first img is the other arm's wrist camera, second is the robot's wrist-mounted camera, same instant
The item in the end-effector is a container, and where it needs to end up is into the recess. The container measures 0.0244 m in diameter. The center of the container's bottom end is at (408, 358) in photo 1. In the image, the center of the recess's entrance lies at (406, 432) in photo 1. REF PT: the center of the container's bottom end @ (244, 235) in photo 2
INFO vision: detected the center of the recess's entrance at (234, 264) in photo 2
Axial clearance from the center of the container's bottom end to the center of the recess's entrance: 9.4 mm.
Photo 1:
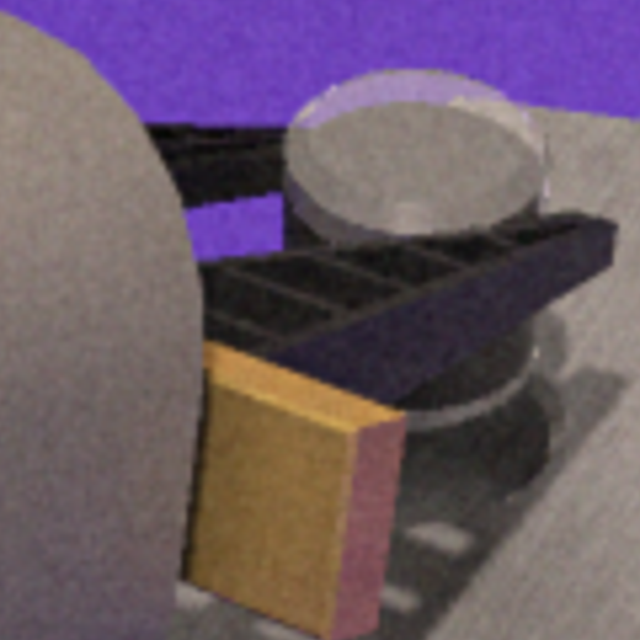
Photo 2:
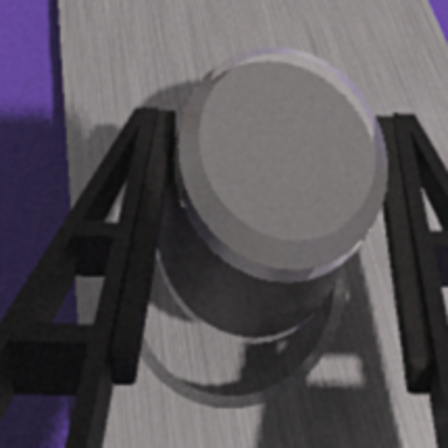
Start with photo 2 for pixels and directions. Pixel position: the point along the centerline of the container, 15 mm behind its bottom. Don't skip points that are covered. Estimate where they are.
(267, 186)
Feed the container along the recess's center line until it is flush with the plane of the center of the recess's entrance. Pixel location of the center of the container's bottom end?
(245, 264)
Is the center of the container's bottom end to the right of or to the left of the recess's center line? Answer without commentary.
Right
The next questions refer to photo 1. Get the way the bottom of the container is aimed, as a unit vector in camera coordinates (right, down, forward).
[-0.12, 0.75, 0.65]
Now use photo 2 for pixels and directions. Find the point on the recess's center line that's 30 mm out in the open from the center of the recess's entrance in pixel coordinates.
(228, 162)
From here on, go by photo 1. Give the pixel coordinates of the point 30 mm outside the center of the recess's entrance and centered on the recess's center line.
(370, 172)
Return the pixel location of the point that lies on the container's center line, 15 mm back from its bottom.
(414, 238)
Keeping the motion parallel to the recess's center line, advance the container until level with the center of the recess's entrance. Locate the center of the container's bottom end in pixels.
(419, 437)
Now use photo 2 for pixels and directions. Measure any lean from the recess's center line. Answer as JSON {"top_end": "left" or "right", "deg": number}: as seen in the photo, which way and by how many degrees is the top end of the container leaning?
{"top_end": "right", "deg": 11}
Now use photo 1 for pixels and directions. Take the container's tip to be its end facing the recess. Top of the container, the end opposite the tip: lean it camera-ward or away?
Away
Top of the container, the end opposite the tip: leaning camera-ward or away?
Camera-ward
